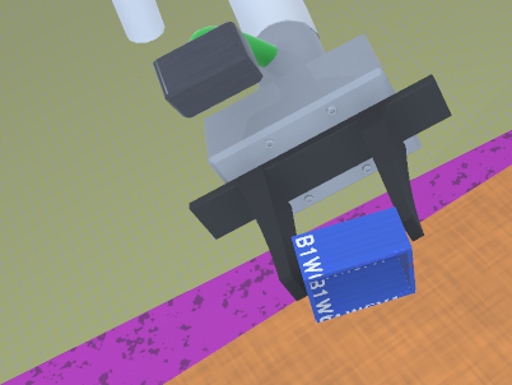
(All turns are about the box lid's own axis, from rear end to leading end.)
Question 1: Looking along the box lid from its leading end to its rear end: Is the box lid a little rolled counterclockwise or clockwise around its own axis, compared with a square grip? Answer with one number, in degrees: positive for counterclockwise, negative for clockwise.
-16

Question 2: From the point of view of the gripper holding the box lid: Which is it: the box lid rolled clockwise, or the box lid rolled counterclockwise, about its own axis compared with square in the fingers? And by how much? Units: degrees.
16° counterclockwise

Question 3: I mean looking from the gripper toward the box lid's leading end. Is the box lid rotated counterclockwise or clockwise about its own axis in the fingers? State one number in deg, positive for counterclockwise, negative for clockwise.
+16

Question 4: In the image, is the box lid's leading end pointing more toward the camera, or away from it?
toward
